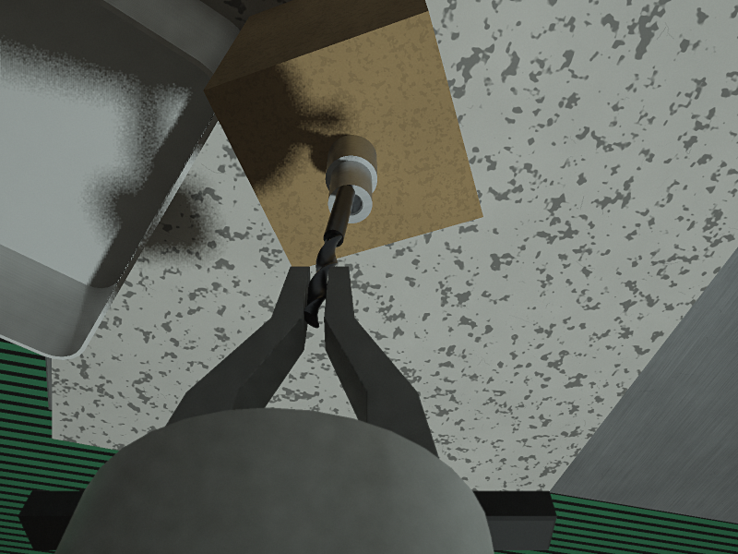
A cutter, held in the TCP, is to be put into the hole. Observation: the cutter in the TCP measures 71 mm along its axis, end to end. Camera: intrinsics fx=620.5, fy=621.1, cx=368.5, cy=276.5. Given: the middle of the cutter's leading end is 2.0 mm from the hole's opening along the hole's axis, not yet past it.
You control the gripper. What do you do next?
Swing the cutter's rear end 6 deg to the right, pivoting on its leading end. Move the cutter 0.0015 m to the right and 0.0058 m away from the viewer. Then push it straight in.
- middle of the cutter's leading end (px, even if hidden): [346, 192]
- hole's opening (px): [350, 204]
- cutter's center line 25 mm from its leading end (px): [336, 228]
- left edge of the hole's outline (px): [338, 203]
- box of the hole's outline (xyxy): [338, 194, 361, 214]
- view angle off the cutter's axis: 27 deg
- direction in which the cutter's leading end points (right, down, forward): [0.10, -0.55, 0.83]
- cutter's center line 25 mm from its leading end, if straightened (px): [344, 231]
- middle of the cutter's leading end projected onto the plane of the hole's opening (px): [346, 189]
